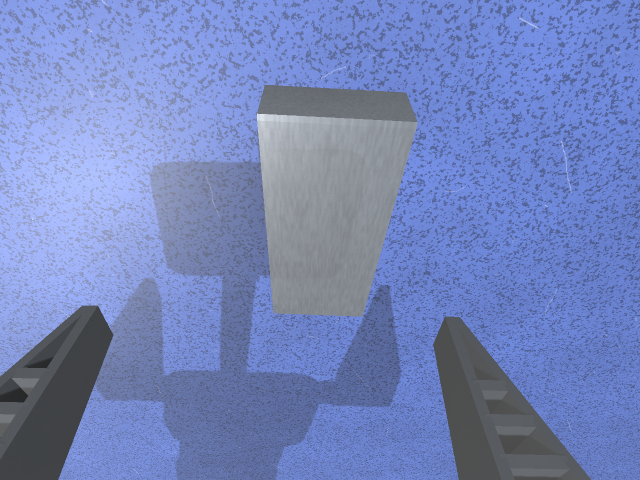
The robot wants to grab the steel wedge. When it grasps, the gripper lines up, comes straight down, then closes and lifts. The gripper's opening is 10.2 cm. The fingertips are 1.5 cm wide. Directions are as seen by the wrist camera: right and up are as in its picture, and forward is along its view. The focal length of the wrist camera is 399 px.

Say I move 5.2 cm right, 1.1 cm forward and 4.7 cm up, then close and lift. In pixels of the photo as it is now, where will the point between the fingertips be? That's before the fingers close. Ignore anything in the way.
(434, 177)

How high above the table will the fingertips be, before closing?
1.2 cm

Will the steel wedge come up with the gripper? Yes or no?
No

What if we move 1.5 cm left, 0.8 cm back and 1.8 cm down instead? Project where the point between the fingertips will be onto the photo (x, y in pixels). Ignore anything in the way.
(217, 395)

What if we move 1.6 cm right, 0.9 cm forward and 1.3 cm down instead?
(326, 359)
